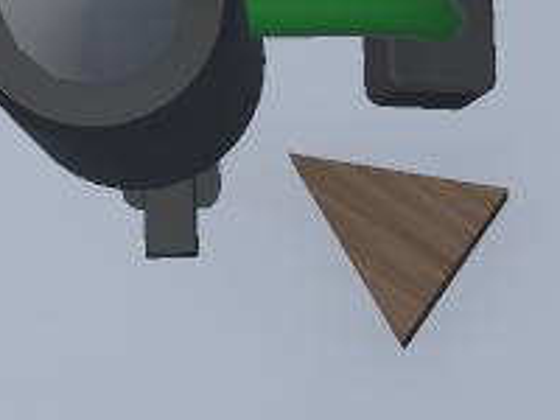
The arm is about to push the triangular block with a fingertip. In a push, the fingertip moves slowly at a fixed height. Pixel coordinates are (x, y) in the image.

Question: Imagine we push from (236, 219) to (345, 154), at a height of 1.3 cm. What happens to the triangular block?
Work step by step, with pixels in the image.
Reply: In the image, it goes mostly right.
The center of mass is at (400, 233).
The push's line passes above the center of mass.
Pushing right, above the center of mass, turns it clockwise.
Answer: It slides, and turns clockwise by about 25° (seen from above).
